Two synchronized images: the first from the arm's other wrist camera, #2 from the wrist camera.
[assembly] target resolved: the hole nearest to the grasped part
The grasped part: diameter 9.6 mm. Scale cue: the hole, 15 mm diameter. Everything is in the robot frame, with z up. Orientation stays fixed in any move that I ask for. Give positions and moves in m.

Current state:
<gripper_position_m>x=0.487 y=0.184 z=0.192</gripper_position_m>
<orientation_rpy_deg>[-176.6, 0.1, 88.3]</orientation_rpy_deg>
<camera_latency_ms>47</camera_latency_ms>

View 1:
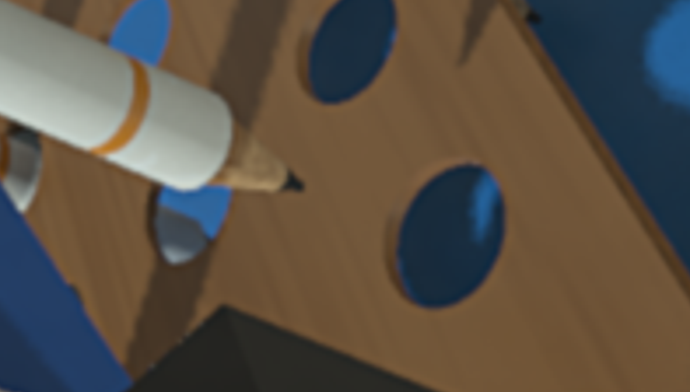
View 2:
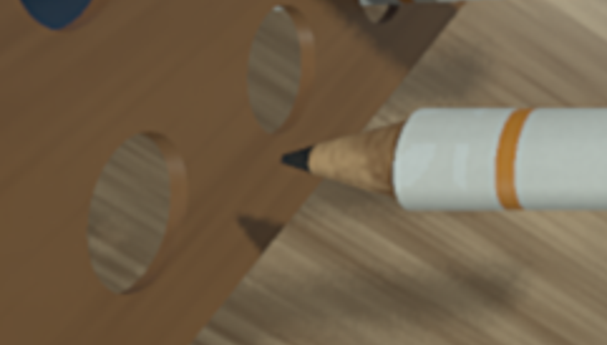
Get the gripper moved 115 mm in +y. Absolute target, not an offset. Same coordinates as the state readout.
x=0.487 y=0.299 z=0.192
